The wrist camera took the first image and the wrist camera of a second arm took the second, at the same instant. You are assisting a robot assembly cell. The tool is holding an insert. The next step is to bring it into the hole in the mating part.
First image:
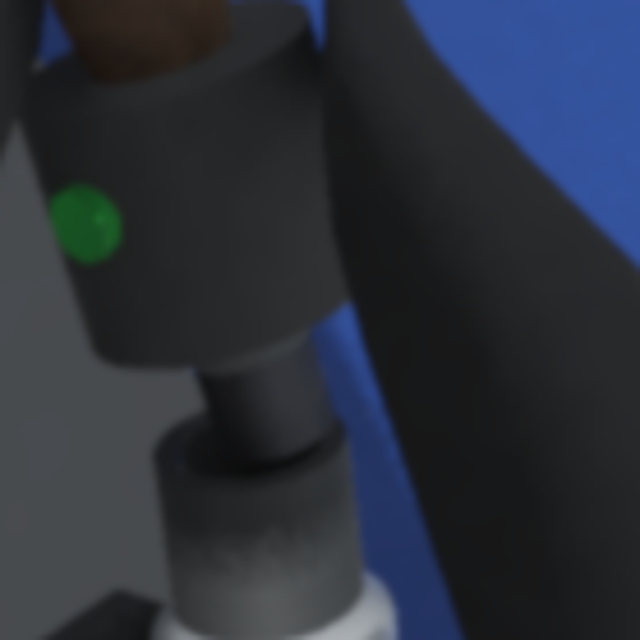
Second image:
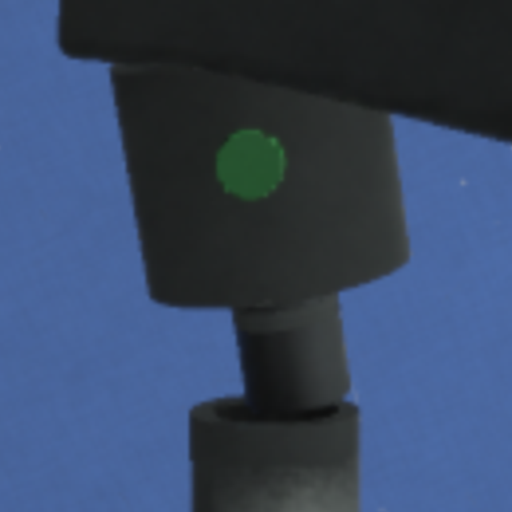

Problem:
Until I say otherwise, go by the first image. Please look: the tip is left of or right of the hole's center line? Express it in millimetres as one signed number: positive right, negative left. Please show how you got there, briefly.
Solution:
Tip at [277, 432], hole at [249, 442]
Gap along the axis ≈ 0.7 mm
Pushed straight in, it lands at [279, 443]
Its miss has a component of 29.2 px right
Scale that way ≈ 16.23 px/mm
Offset = 29.2 / 16.23 = 1.8 mm
Answer: 1.8
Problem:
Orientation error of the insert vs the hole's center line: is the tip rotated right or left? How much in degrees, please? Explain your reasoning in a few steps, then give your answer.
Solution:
Tip at [277, 432]
20 mm back along its center line: [185, 133]
If it were straight, that would be at [239, 124]
The difference has a component of 54.3 px left
At about 16.66 px/mm, that's 54.3 / 16.66 = 3.3 mm
Its tail end leans asin(3.3 / 20) = 9° that way, so its tip points right
Answer: 9° right
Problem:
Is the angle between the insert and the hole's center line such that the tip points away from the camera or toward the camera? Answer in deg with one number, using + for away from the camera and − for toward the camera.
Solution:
-2
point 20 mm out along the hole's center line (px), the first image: [210, 136]
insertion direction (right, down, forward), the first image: [0.11, 0.98, 0.19]
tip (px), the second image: [299, 397]
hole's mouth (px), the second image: [274, 409]
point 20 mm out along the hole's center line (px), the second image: [271, 126]
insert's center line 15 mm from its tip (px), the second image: [267, 192]
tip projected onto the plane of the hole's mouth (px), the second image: [299, 407]
